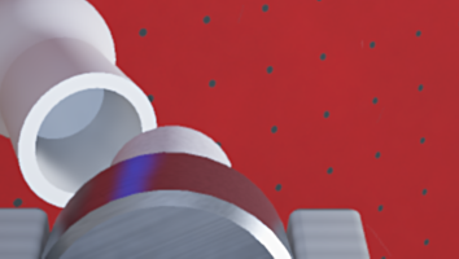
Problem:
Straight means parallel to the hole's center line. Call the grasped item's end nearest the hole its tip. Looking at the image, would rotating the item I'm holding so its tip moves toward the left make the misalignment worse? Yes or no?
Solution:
No
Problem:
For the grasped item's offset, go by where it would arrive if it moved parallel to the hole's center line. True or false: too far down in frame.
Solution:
False
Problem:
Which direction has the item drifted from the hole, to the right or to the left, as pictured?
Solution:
It has drifted to the right.
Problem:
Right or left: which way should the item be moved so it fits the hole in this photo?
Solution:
left
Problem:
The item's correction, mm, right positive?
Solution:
-3 mm
